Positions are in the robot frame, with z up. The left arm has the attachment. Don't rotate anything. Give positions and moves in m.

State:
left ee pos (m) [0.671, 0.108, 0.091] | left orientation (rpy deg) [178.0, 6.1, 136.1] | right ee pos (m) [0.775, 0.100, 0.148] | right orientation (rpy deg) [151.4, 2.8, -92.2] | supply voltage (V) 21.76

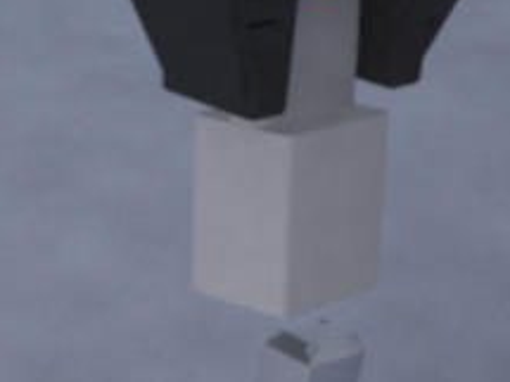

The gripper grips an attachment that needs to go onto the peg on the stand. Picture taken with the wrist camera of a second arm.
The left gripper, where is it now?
[0.671, 0.108, 0.091]
